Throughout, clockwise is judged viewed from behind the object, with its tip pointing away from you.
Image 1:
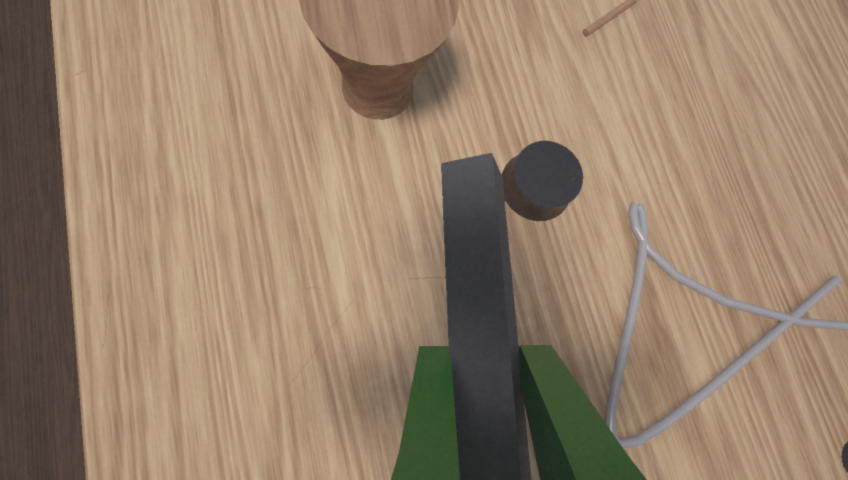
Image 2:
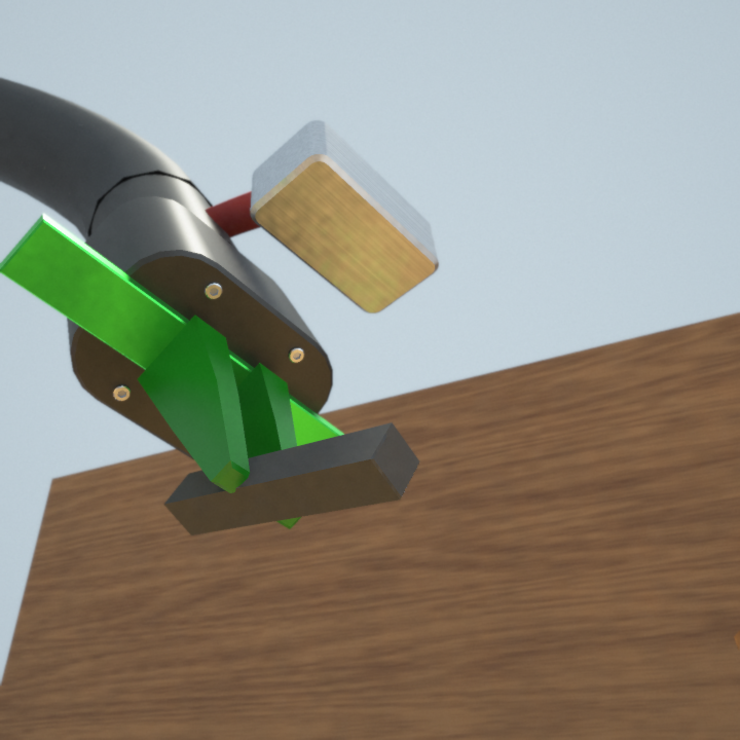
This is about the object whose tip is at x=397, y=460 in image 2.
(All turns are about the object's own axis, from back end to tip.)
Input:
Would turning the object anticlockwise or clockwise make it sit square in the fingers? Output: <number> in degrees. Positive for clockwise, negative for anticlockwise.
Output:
18.4
